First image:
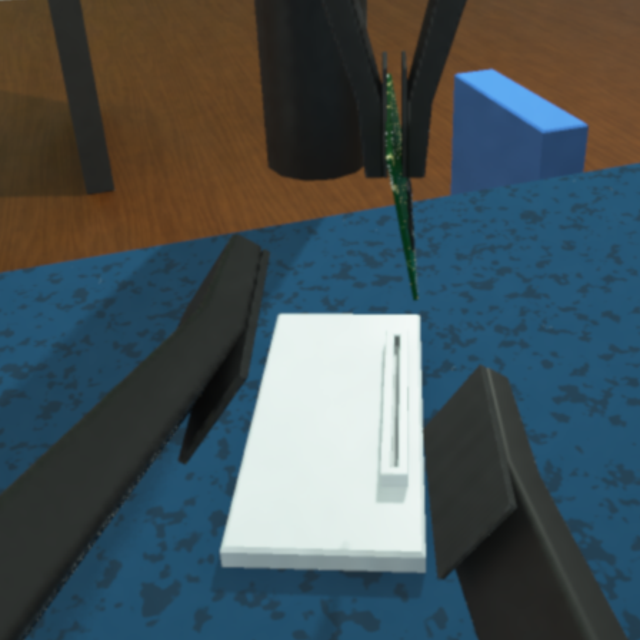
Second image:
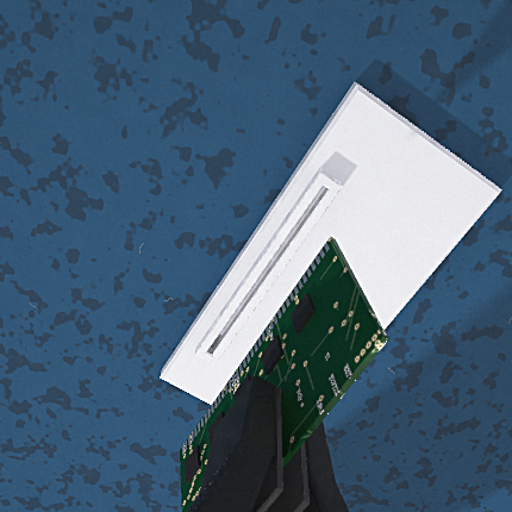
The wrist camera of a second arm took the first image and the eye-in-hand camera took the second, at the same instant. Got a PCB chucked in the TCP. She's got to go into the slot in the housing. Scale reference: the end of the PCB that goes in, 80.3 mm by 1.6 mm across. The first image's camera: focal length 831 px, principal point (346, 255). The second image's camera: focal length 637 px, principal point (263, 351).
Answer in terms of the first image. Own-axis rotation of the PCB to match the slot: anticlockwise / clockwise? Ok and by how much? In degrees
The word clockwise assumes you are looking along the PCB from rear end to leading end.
1° clockwise
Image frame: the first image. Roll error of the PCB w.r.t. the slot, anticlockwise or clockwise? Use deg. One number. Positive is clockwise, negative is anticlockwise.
-1
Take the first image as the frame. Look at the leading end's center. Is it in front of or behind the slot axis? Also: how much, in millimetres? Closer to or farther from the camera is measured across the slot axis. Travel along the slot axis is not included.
3.8 mm in front
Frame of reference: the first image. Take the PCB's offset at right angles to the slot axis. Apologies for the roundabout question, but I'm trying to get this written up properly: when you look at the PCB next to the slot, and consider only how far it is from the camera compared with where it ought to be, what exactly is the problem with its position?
It's too close to the camera
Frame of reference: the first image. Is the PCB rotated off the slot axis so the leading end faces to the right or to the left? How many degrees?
10° right
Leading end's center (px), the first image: (412, 238)
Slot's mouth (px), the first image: (395, 393)
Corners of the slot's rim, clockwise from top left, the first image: (394, 335), (399, 335), (398, 464), (391, 464)
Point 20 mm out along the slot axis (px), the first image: (395, 351)
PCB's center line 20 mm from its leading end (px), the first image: (403, 186)
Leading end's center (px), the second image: (250, 353)
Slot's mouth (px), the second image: (263, 276)
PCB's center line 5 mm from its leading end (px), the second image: (252, 364)
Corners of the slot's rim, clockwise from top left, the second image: (321, 188), (327, 191), (213, 353), (207, 350)
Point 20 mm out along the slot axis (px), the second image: (262, 298)
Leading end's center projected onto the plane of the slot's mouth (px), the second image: (255, 260)
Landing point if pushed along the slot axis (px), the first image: (411, 399)
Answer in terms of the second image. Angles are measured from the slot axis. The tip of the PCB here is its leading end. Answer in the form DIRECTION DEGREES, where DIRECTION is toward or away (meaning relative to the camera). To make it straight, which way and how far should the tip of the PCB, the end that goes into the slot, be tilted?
away 5
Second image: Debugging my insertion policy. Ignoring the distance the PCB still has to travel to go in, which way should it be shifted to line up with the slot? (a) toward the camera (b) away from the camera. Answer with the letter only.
b
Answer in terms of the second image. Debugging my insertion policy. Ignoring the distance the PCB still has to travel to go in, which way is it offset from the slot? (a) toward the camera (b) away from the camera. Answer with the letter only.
a
